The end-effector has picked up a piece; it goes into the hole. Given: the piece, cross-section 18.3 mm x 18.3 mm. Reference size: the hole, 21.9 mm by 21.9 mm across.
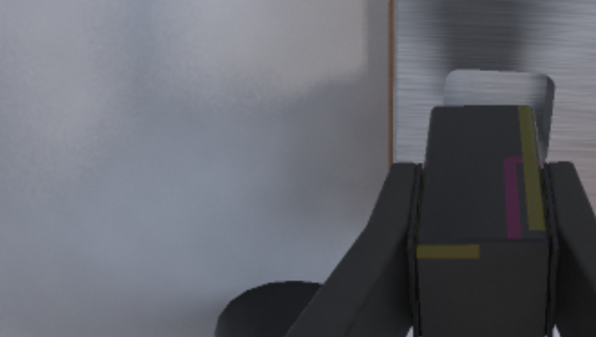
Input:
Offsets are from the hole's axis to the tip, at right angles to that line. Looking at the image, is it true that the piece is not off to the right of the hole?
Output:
Yes

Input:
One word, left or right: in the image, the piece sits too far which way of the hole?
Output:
left

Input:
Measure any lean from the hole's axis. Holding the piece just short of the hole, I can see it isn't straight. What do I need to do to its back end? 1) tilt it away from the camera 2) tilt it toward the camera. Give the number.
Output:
1

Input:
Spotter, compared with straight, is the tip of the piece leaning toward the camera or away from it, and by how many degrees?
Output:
Away from the camera, 3°

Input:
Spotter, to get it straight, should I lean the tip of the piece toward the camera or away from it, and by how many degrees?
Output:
Toward the camera, 3°

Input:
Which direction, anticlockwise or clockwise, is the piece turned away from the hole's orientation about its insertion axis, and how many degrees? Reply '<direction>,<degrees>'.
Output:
anticlockwise,4

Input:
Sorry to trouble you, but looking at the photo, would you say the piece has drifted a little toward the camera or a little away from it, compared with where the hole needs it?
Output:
toward
